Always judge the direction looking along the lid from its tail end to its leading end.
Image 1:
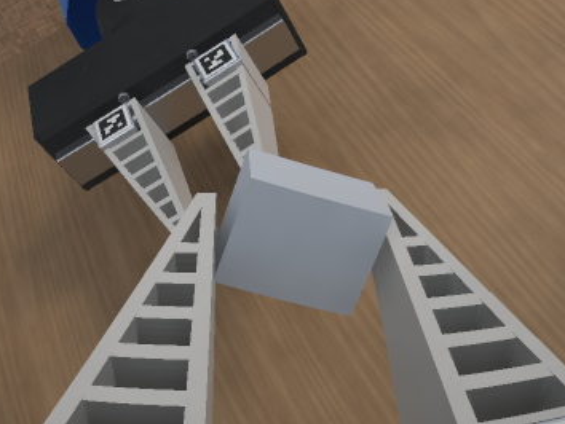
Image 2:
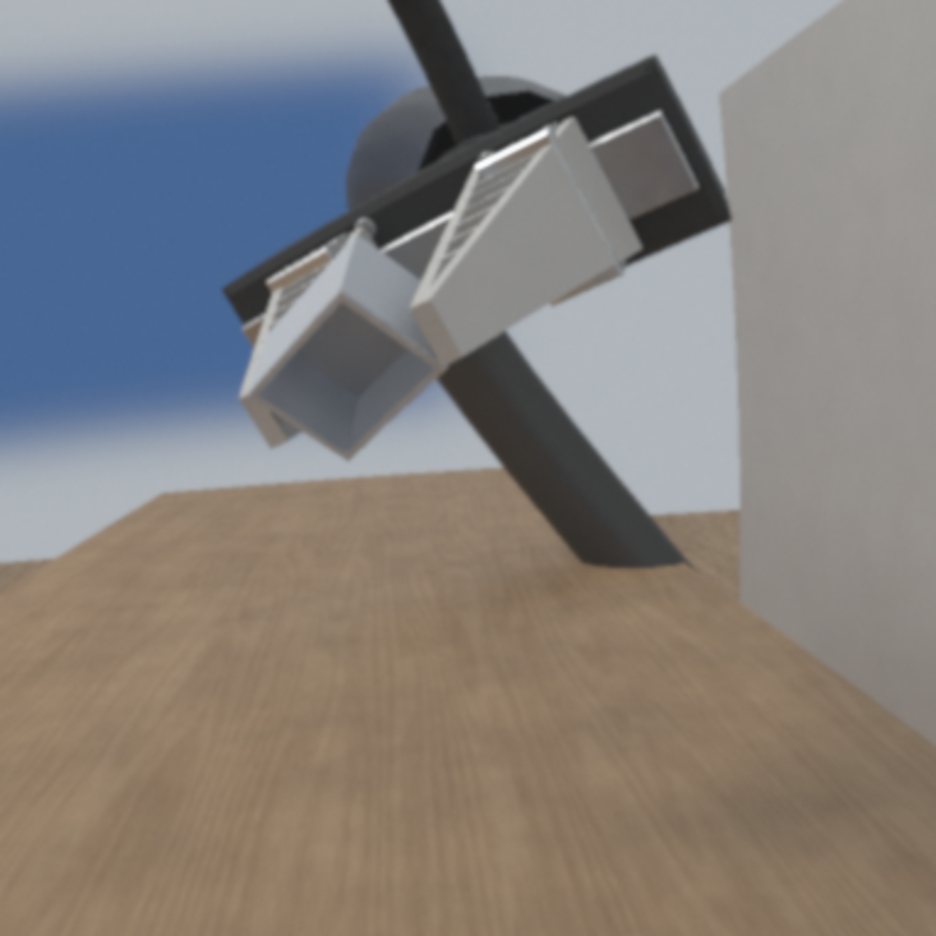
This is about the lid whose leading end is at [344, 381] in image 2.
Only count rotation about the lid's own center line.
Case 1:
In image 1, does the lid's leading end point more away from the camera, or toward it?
away
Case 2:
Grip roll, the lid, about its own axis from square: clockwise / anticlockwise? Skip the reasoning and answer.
clockwise
